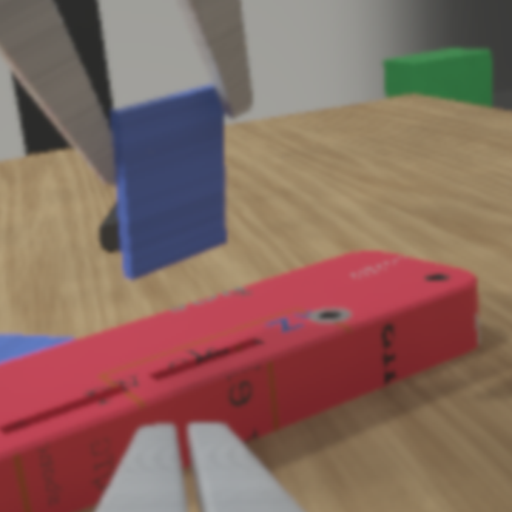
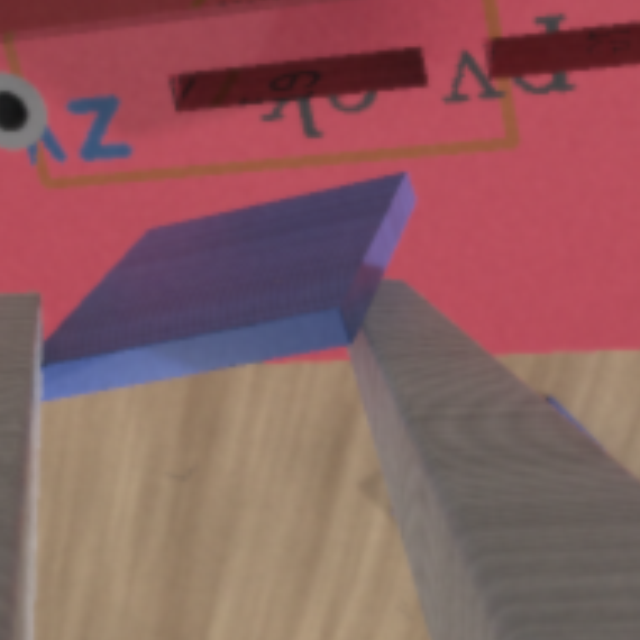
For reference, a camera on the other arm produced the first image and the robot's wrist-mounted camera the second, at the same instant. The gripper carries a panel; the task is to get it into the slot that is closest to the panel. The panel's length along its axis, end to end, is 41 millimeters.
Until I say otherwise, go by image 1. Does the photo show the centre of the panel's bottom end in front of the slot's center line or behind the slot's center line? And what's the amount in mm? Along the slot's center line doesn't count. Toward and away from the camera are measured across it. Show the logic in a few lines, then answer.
Image 1: leading end at (176, 260), slot at (207, 358)
Image 2: leading end at (278, 214), slot at (294, 80)
Let g be the gap along the axis, d the offset away from image 1's camera, and s the offset to the right in image 1
s ≈ -4.5 mm
In image 1 it looks 25.1 mm out along the axis: 0.92 g + 0.38 d = 25.1
In image 2 it looks 14.4 mm out along the axis: 0.43 g + 0.9 d + 0.07 s = 14.4
Solving: g = 25.6 mm, d = 4.1 mm
=> Behind, 4.1 mm

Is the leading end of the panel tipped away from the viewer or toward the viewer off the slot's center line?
Away

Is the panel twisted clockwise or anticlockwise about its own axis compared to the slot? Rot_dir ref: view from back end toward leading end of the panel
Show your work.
Across its leading end, its midline runs from (127, 279) to (222, 242)
Matched to the slot, that would run from (123, 276) to (227, 244)
So it's rolled about 8° anticlockwise
=> Anticlockwise

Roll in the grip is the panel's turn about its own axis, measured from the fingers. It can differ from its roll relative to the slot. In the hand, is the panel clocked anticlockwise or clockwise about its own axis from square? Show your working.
Across its leading end, its midline runs from (127, 279) to (222, 242)
Square in the fingers, that would run from (119, 273) to (232, 247)
So it's rolled about 16° anticlockwise
=> Anticlockwise
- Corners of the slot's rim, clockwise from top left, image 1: (146, 374), (253, 337), (266, 342), (157, 381)
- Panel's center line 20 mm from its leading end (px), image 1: (173, 184)
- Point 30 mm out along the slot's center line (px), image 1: (193, 244)
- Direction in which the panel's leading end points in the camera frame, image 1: [0.08, 0.90, 0.44]
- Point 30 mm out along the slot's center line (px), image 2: (243, 187)
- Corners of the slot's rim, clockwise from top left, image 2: (167, 74), (421, 46), (429, 86), (176, 112)
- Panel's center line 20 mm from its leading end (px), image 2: (235, 275)
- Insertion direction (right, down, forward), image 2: [0.31, -0.36, 0.88]
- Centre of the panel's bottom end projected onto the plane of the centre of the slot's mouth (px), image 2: (317, 121)
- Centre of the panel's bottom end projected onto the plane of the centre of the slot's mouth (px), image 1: (189, 354)
